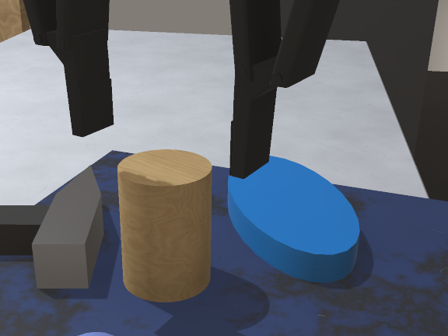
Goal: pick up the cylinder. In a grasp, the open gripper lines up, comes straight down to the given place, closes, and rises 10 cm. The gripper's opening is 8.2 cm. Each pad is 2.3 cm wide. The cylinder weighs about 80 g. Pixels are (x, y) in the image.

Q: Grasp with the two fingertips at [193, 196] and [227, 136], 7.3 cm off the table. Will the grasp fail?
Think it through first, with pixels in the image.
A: Way in: clear.
Between the pads: nothing. They close 0.4 cm short of it.
Answer: Yes
